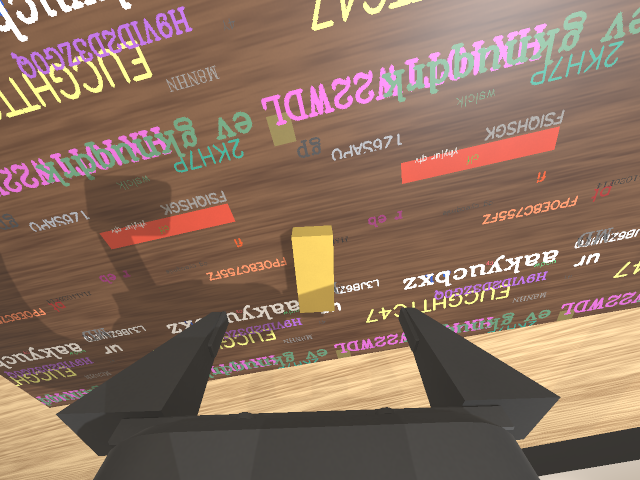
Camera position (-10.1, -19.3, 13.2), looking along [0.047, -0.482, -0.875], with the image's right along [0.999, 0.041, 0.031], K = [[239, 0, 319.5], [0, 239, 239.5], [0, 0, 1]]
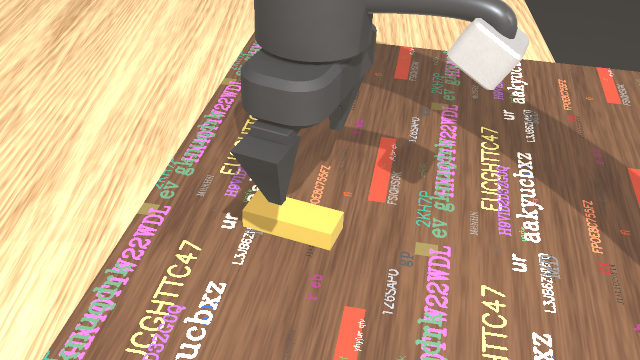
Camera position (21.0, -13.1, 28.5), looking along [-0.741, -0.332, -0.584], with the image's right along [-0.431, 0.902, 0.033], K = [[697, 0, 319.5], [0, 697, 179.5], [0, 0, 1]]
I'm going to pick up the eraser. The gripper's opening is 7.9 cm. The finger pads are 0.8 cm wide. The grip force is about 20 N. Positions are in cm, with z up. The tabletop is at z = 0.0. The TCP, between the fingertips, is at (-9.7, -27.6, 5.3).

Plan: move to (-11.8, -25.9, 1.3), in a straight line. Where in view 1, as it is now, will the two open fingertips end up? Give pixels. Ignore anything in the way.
(207, 241) and (346, 239)

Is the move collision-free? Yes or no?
Yes
